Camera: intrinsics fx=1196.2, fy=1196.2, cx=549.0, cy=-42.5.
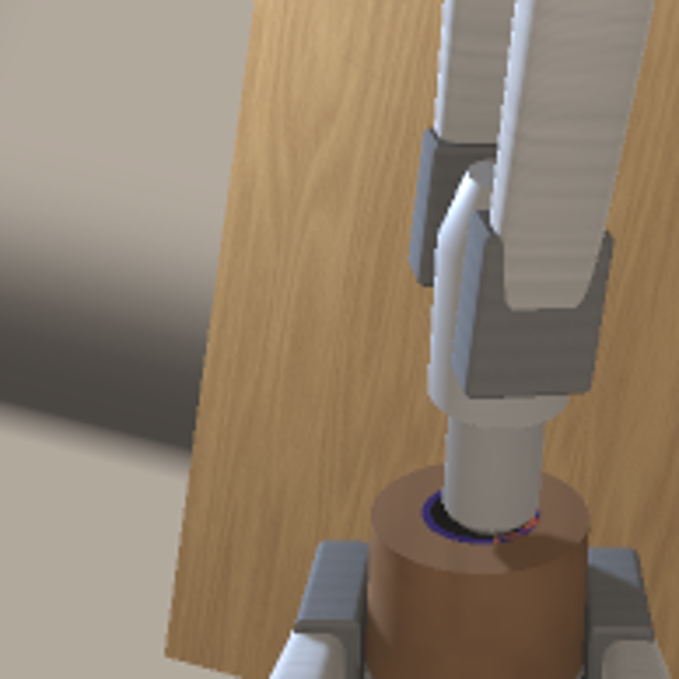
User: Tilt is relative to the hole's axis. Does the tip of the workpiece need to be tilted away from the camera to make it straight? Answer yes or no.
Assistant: no
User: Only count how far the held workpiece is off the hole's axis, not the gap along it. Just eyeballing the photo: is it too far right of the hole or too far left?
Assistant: It's too far right.
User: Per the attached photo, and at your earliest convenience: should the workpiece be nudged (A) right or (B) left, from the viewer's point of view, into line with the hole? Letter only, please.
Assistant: B
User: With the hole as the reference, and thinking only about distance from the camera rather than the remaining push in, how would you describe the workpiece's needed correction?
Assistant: Further from the camera
